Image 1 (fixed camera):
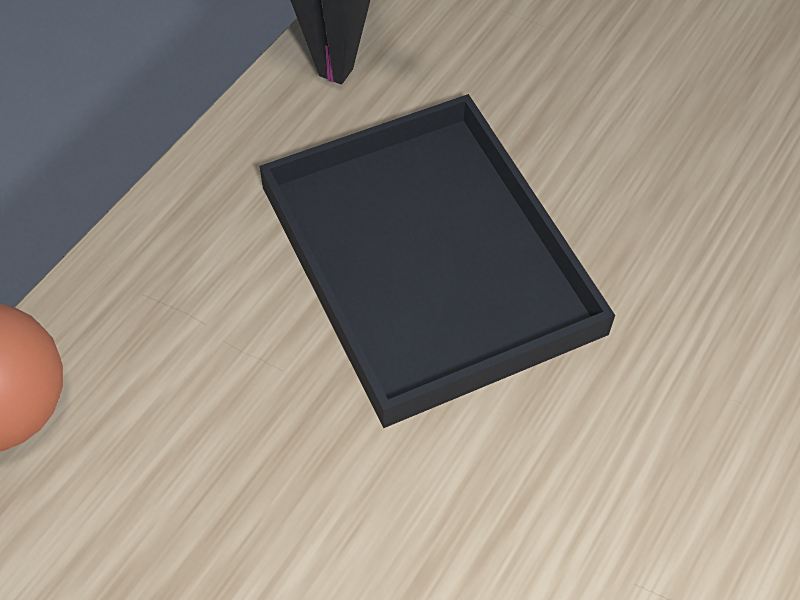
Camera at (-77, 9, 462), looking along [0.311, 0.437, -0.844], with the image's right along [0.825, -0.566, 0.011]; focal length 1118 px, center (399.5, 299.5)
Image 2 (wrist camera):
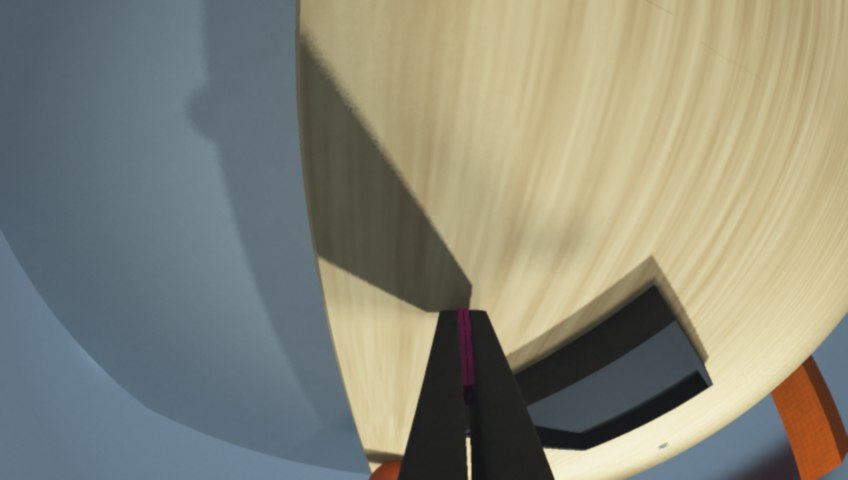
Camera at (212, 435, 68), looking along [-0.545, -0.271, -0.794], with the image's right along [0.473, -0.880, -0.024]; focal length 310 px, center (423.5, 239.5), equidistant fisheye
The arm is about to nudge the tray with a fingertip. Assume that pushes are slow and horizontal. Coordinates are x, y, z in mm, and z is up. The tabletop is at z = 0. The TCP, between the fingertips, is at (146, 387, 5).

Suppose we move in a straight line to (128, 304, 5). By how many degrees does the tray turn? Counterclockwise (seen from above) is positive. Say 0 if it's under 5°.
0
